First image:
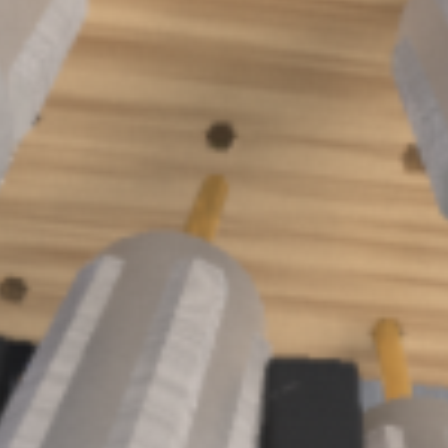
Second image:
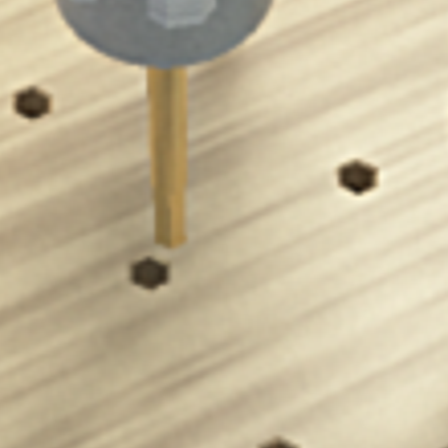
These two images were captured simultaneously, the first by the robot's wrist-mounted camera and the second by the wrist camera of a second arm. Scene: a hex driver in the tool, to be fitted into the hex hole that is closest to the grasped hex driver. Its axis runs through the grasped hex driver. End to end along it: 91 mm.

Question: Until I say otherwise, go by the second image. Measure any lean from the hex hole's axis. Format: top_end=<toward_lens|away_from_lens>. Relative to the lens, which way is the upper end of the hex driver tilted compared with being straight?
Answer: top_end=toward_lens
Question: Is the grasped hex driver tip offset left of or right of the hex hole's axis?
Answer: right
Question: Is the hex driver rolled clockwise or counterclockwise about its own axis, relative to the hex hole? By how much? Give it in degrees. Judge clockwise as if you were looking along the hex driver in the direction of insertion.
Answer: Can't tell exactly from this view: somewhere between 12° clockwise and 22° counterclockwise. A closer look or another angle would help.
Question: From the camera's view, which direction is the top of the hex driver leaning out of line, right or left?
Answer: Left
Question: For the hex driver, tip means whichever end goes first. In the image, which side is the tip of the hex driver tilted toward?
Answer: Right
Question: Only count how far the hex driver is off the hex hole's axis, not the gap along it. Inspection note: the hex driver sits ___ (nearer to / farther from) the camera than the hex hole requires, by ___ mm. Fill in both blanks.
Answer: Nearer to, 2.6 mm
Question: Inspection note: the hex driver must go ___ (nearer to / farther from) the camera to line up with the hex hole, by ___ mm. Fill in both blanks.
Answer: Farther from, 2.6 mm
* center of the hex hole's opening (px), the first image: (220, 137)
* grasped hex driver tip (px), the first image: (215, 186)
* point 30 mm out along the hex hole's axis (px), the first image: (215, 218)
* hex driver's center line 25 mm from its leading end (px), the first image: (188, 261)
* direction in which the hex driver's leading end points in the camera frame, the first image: [0.16, -0.37, 0.91]
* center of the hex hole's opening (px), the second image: (149, 271)
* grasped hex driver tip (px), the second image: (170, 236)
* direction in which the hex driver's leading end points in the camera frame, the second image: [0.08, 0.59, 0.81]
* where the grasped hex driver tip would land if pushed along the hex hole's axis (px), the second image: (164, 294)
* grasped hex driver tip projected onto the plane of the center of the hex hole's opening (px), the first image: (217, 159)
